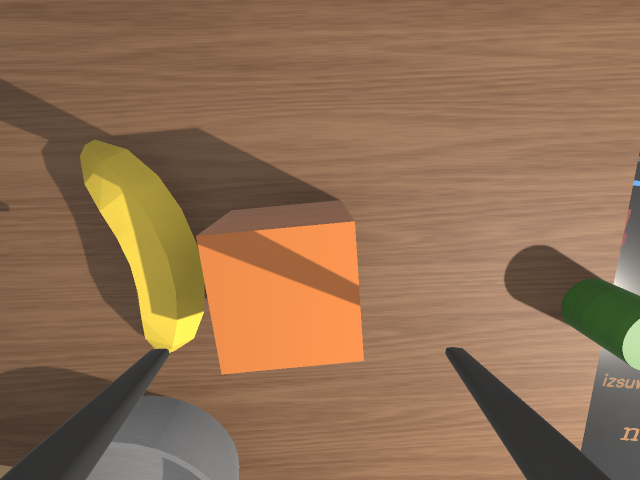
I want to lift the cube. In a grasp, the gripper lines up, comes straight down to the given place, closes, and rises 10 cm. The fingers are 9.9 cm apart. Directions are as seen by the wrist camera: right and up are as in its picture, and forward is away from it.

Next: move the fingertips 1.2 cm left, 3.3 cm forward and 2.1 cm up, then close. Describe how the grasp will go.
It's held firmly, and lifts cleanly.

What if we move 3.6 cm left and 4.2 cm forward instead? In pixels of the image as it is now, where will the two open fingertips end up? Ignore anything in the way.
(133, 322) and (340, 322)

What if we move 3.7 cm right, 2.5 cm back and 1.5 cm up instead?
(260, 329) and (602, 328)

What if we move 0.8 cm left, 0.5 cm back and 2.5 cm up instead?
(139, 283) and (428, 283)

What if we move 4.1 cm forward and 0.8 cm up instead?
(207, 306) and (413, 305)

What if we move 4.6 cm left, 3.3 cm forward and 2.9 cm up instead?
(99, 265) and (319, 265)

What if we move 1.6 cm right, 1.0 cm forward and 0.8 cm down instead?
(221, 366) and (476, 364)

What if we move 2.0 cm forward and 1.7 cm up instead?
(190, 295) and (427, 295)
